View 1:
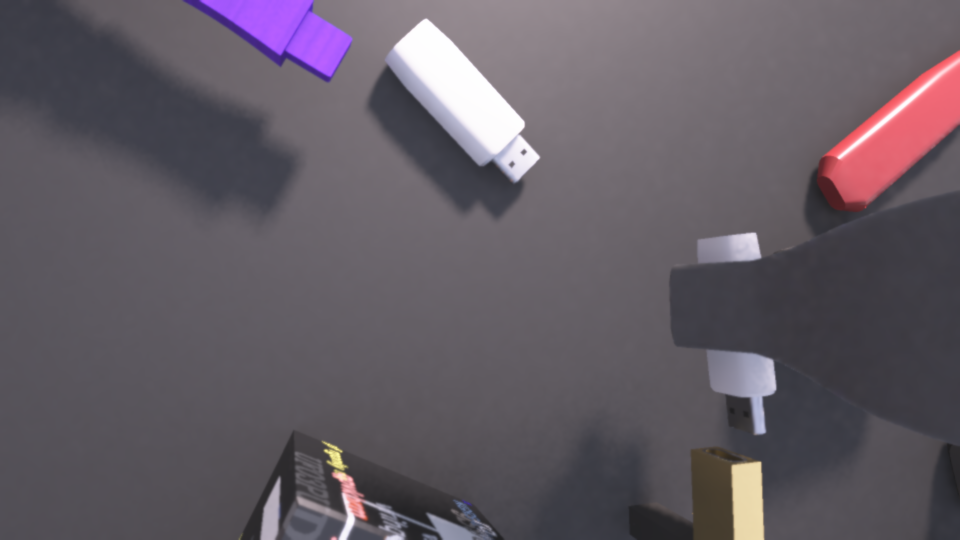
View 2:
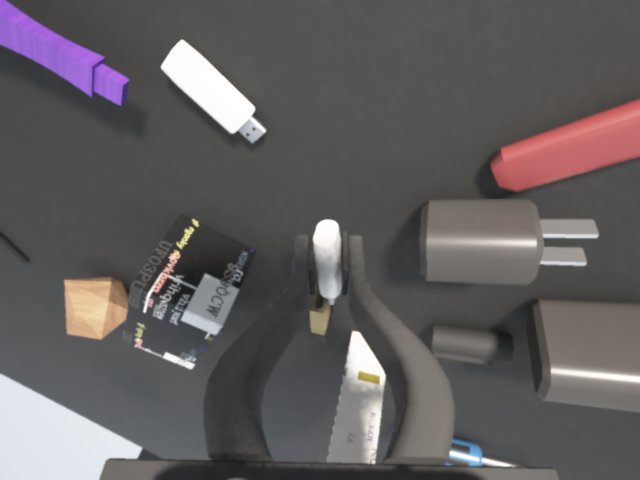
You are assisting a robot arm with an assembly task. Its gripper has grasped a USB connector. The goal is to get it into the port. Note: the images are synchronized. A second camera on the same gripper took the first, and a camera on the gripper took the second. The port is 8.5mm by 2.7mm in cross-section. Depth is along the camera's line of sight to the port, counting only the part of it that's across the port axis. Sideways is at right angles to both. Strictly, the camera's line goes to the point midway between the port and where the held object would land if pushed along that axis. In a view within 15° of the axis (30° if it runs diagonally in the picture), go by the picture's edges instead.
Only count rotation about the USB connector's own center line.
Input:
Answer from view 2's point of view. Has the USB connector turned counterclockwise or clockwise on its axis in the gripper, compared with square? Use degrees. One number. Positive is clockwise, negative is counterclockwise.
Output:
12
